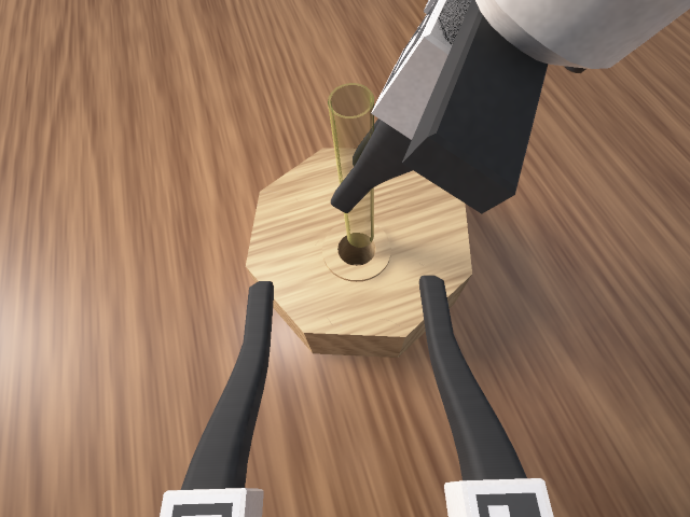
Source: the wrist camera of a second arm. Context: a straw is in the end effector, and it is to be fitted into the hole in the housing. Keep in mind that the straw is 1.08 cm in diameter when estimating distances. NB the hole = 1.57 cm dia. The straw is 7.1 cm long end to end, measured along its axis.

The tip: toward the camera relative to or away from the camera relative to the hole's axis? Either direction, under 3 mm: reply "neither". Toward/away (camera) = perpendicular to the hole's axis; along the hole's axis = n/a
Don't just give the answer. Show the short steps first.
Tip at [360, 235], hole at [356, 248]
Gap along the axis ≈ 7.1 mm
Pushed straight in, it lands at [360, 243]
Its miss has a component of 4.8 px away from the camera
Scale that way ≈ 2.1 px/mm
Offset = 4.8 / 2.1 = 2.3 mm
=> neither

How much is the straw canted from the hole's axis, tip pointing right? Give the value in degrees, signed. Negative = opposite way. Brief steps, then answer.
Tip at [360, 235]
50 mm back along its center line: [354, 157]
If it were straight, that would be at [360, 145]
The difference has a component of 5.8 px left
At about 3.51 px/mm, that's 5.8 / 3.51 = 1.7 mm
Its top leans asin(1.7 / 50) = 2° that way, so its tip points right
=> 2

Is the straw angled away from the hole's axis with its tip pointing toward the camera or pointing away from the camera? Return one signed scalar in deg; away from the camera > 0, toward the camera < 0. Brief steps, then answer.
If it were straight, the straw would be seen about 31° from end-on
It's seen about 26° from end-on
Its top leans 31 - 26 = 5° toward the camera, so its tip points away from the camera
=> 5

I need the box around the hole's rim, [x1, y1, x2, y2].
[337, 232, 375, 265]

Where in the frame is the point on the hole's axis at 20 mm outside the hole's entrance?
[356, 222]

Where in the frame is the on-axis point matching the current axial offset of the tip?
[356, 240]
